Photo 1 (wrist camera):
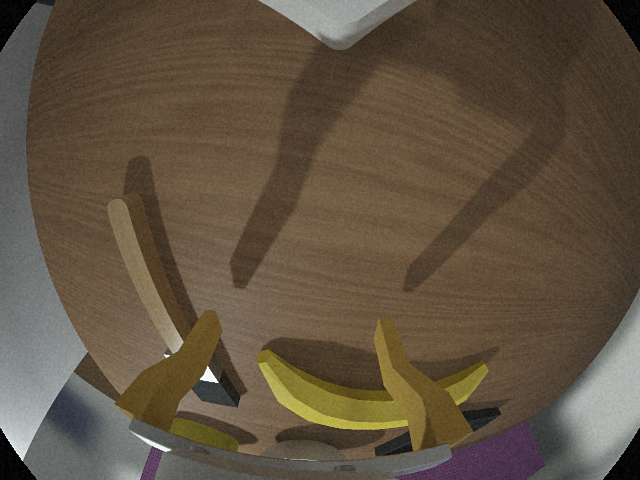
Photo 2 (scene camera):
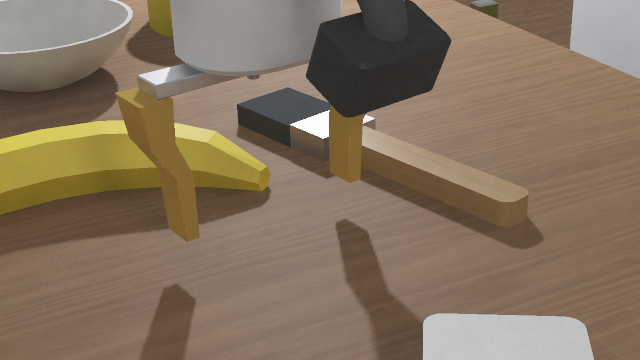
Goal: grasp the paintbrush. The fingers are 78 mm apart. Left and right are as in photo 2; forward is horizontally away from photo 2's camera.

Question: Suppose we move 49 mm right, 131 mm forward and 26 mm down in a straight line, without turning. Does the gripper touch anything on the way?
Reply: Yes.
